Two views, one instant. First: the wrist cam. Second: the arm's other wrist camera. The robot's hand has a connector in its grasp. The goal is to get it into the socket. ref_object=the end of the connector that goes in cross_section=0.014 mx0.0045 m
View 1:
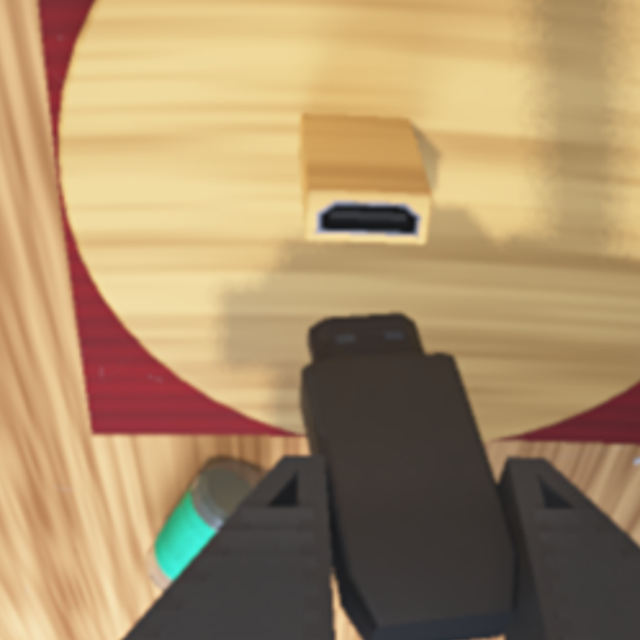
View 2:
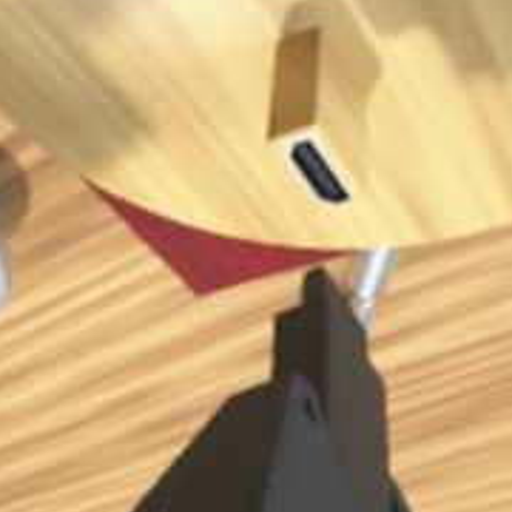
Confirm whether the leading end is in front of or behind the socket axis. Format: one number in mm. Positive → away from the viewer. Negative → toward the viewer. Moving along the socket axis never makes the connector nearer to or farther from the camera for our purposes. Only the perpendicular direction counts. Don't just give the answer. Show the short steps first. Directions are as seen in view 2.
View 2: leading end at (331, 303), socket at (318, 173)
View 1: leading end at (361, 325), socket at (368, 218)
Let g be the gap along the axis, d the offset away from view 2's camera, and s the offset to the right in view 2
s ≈ 2.9 mm
In view 2 it looks 17.8 mm out along the axis: 0.7 g + 0.72 d - 0.01 s = 17.8
In view 1 it looks 13.4 mm out along the axis: 0.54 g - 0.56 d + 0.63 s = 13.4
Solving: g = 23.5 mm, d = 2.0 mm
=> 2.0

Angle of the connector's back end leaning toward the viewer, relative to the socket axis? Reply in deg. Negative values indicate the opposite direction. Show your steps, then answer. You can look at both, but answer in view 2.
Leading end at (331, 303)
20 mm back along its center line: (332, 412)
If it were straight, that would be at (324, 427)
The difference has a component of 13.5 px toward the viewer
At about 4.05 px/mm, that's 13.5 / 4.05 = 3.3 mm
Its back end leans asin(3.3 / 20) = 9° that way, so its leading end points away from the viewer
=> 9

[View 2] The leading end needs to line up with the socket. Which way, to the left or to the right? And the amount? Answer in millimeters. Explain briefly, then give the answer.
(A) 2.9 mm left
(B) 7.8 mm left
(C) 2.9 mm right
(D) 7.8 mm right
Leading end at (331, 303), socket at (318, 173)
Gap along the axis ≈ 23.6 mm
Pushed straight in, it lands at (336, 183)
Its miss has a component of 18.8 px to the right
Scale that way ≈ 6.55 px/mm
Offset = 18.8 / 6.55 = 2.9 mm
=> A
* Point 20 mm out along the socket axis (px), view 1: (383, 299)
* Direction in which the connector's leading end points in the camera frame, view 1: [-0.12, -0.84, 0.52]
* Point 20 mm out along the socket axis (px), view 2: (312, 273)
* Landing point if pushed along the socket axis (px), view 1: (347, 227)

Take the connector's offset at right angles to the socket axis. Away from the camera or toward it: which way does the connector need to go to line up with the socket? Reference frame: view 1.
toward

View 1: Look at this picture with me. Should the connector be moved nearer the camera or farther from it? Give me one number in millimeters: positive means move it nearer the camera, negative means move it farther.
+1.0 mm
